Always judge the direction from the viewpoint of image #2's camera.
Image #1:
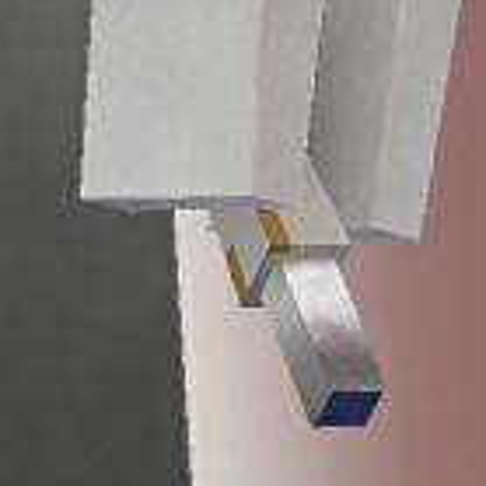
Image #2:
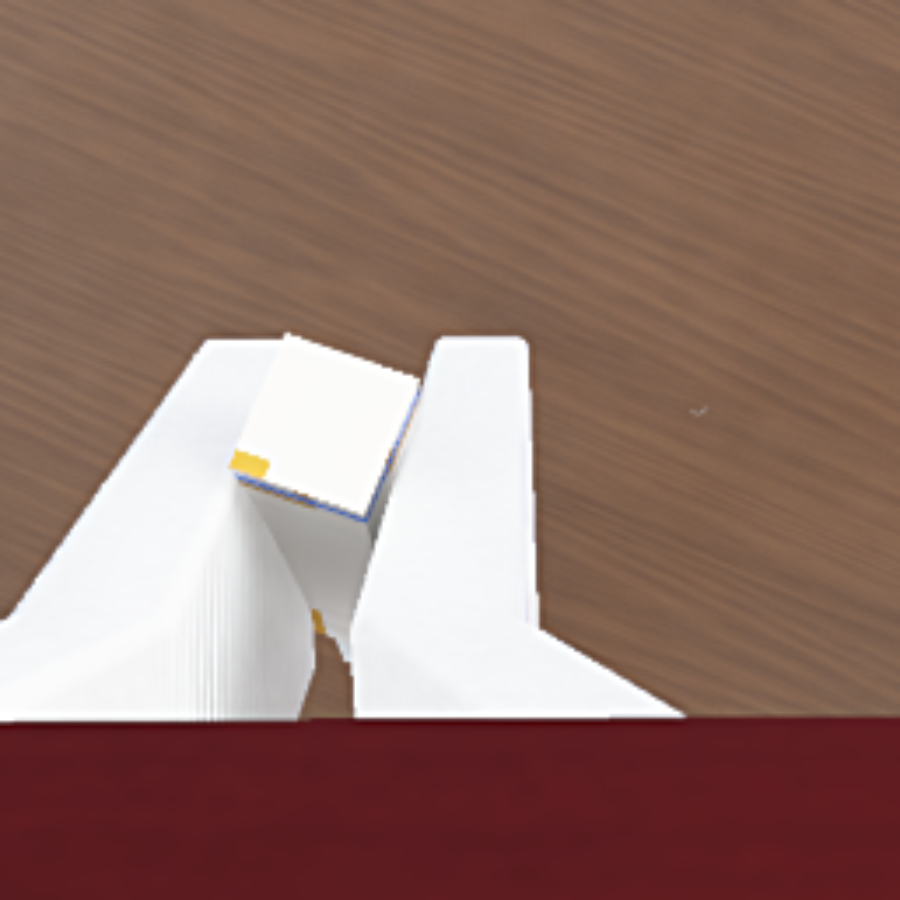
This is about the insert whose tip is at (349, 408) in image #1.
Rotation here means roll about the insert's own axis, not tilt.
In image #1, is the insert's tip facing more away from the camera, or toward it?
Toward
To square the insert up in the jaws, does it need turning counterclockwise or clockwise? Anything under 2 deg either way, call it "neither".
Counterclockwise
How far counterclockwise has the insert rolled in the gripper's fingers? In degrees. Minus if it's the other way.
-19
